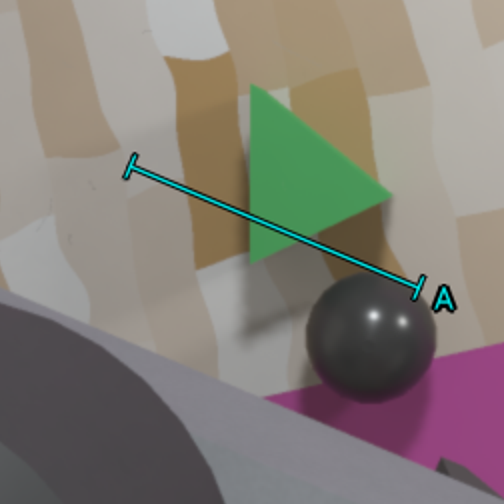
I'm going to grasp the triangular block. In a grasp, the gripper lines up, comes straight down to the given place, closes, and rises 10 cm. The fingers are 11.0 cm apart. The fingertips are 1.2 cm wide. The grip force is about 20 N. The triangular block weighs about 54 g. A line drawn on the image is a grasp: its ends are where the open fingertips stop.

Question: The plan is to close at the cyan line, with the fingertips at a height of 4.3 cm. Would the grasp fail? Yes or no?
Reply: Yes
